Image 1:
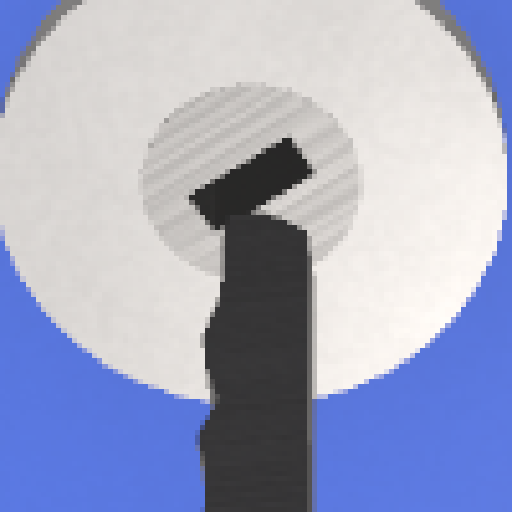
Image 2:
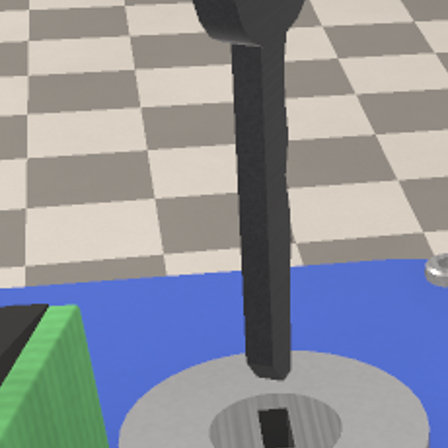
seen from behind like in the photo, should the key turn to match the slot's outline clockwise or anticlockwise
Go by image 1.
anticlockwise

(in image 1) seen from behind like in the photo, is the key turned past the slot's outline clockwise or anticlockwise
clockwise
